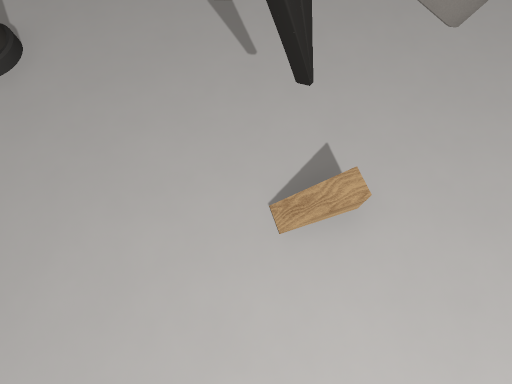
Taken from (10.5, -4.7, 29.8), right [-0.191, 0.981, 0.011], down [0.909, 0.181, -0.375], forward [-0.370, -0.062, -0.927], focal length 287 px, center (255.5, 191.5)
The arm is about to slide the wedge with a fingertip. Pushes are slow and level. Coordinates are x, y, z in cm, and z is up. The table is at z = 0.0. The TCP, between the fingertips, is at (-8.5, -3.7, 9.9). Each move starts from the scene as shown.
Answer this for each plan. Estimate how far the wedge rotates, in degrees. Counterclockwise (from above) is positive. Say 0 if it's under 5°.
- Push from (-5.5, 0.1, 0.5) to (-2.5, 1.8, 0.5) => -18
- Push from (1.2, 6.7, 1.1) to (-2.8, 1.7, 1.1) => 45
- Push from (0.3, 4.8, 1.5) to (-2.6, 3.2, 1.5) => 34
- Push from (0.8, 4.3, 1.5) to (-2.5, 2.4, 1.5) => 34
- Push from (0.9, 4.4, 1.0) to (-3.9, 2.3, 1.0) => 52
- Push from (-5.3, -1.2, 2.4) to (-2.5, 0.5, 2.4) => 0
